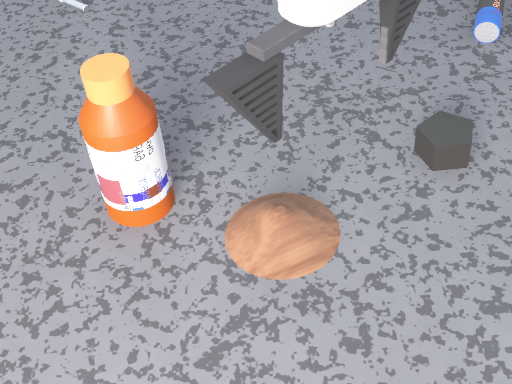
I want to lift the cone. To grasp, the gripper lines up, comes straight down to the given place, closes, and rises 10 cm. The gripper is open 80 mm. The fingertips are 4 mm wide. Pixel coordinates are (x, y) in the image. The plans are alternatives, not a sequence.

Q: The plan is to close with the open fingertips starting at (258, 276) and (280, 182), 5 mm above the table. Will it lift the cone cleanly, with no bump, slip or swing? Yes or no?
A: No

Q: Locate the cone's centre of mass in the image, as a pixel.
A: (281, 227)

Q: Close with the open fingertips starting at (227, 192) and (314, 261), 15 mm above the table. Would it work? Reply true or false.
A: false
